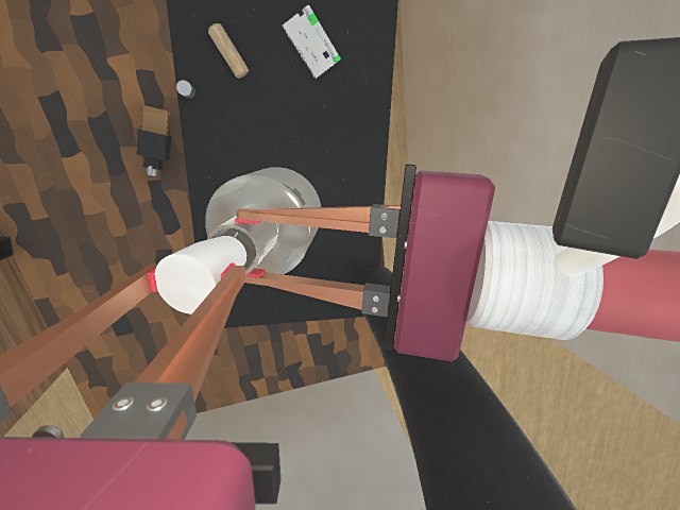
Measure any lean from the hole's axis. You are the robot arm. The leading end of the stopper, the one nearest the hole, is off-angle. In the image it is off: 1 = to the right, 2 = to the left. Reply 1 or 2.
1
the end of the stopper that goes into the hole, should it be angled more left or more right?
left
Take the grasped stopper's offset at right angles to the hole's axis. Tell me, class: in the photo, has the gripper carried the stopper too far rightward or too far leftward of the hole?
It has carried it too far rightward.
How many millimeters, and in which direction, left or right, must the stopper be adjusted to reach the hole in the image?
2.4 mm, left
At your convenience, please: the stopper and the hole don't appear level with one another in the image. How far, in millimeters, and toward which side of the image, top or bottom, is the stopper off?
Toward the top, 2.4 mm
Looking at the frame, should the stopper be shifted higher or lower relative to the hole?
Lower
